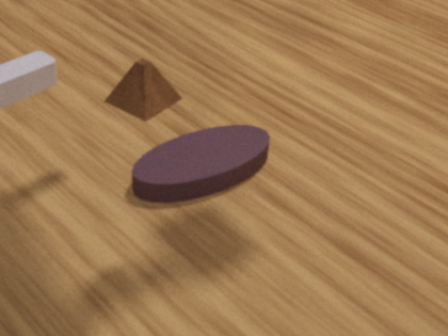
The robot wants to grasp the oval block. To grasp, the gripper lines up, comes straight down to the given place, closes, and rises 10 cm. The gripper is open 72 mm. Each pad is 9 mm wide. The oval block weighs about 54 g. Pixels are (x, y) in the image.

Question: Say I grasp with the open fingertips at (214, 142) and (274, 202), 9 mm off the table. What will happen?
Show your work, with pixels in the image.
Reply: Way in: a finger hits the oval block at (216, 127).
Answer: A finger hits the oval block on the way in.
